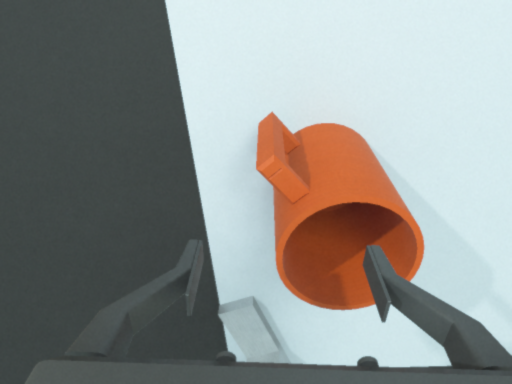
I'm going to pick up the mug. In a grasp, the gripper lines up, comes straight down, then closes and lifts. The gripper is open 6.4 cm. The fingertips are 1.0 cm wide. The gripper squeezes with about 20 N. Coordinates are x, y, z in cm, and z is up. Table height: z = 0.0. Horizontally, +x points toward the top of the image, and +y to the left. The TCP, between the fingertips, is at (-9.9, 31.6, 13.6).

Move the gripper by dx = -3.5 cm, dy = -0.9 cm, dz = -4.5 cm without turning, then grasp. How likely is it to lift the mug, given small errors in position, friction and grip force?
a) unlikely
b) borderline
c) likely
c

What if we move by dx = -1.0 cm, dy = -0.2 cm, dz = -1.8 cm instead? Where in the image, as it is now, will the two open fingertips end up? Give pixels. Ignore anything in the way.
(214, 242) and (355, 246)

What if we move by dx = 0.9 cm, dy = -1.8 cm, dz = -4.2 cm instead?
(252, 181) and (384, 185)

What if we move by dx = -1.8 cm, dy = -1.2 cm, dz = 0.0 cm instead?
(235, 284) and (387, 289)

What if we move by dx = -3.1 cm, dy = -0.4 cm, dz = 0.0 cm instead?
(216, 305) and (362, 310)
